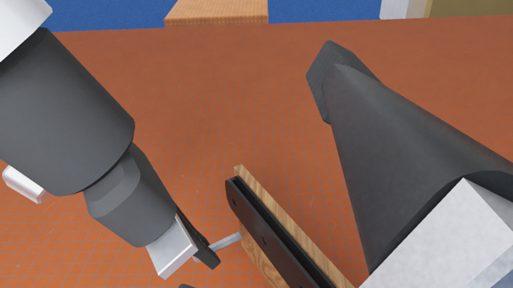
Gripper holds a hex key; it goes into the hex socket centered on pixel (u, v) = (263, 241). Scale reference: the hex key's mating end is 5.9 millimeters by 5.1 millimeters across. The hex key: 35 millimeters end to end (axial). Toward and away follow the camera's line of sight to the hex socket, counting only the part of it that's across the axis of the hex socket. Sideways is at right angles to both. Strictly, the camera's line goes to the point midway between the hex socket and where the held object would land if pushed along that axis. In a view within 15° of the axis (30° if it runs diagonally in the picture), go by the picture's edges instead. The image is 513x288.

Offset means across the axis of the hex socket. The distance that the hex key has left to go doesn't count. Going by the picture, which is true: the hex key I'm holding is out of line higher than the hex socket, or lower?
higher

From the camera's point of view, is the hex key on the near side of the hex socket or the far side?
The far side.

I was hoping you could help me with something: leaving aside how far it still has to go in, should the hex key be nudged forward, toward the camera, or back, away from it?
forward
